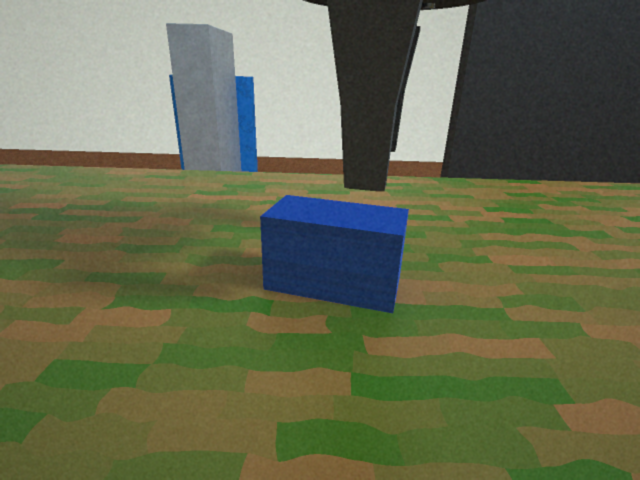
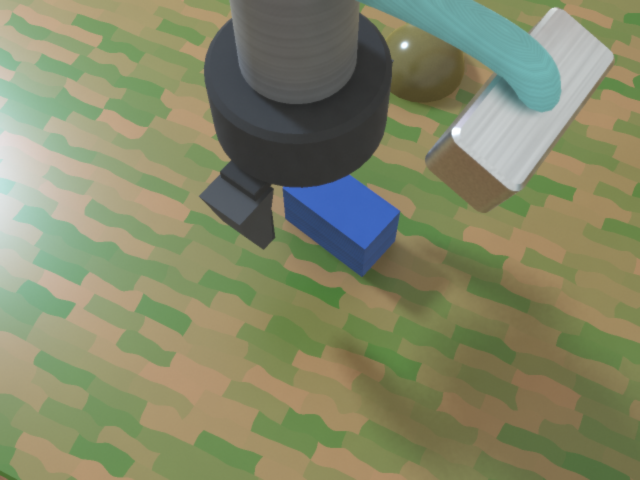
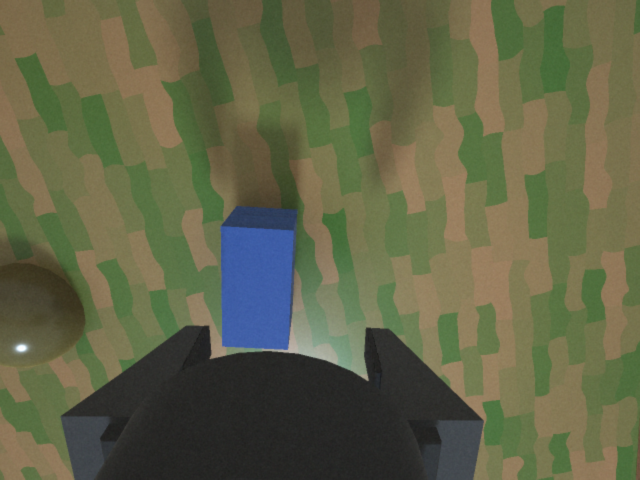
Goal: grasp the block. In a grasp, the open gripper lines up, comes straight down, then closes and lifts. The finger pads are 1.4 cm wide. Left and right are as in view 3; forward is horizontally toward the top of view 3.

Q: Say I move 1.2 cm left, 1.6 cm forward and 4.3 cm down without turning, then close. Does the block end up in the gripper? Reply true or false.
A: true

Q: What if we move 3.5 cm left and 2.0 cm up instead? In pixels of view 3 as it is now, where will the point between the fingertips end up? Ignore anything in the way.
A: (188, 372)

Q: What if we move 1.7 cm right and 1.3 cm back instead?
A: (328, 366)

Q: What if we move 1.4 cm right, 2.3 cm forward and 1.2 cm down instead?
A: (322, 276)

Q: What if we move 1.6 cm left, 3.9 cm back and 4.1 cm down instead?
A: (265, 362)

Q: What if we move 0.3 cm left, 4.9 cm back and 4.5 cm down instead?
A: (290, 372)

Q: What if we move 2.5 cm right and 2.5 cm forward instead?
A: (350, 284)

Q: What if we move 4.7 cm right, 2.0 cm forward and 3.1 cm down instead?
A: (391, 267)

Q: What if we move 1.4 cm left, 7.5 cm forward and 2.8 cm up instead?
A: (224, 165)
